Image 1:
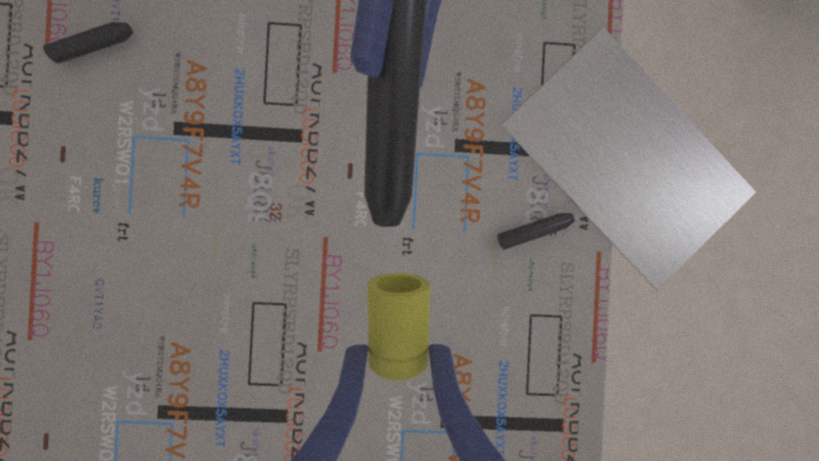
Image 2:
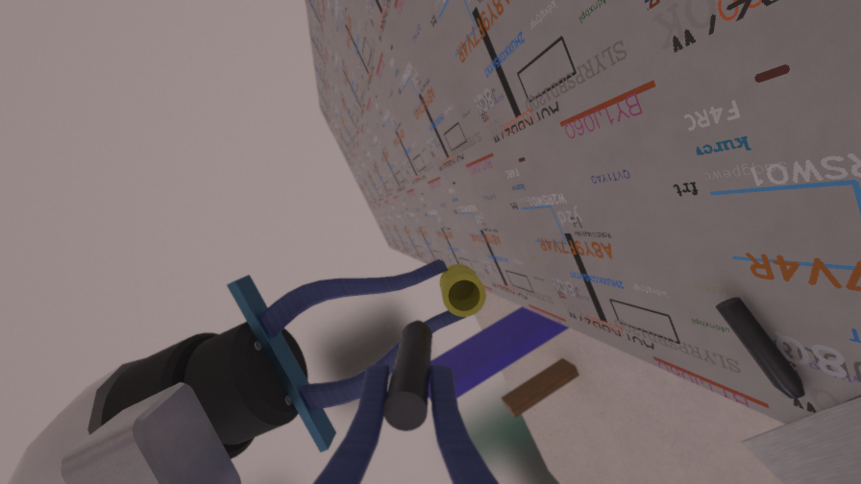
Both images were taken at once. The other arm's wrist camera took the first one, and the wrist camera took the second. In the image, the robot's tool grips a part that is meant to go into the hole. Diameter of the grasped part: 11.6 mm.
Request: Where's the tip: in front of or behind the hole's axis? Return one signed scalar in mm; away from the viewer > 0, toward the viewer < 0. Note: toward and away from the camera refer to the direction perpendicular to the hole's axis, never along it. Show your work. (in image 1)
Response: Image 1: tip at [386, 222], hole at [398, 283]
Image 2: tip at [418, 328], hole at [464, 295]
Let g be the gap along the axis, d the offset away from image 1's camera, and s the offset to the right in image 1
s ≈ -3.4 mm
In image 1 it looks 14.8 mm out along the axis: 0.93 g + 0.37 d + 0.01 s = 14.8
In image 2 it looks -22.0 mm across the axis (right is positive): 1.0 d + 0.06 s = -22.0
Solving: g = 24.6 mm, d = -21.8 mm
Final answer: -21.8
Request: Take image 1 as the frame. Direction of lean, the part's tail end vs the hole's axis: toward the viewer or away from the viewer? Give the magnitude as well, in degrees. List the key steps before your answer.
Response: If it were straight, the part would be seen about 78° from end-on
It's seen about 73° from end-on
Its tail end leans 78 - 73 = 5° toward the viewer, so its tip points away from the viewer
Final answer: toward, 5°
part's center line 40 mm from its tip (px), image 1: [395, 42]
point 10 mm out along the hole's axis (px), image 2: [466, 301]
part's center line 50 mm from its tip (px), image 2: [405, 407]
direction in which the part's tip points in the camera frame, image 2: [0.03, -0.19, 0.98]
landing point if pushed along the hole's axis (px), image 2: [418, 310]
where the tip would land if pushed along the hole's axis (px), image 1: [387, 314]
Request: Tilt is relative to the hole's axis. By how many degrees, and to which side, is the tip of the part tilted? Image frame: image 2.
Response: 4° to the right
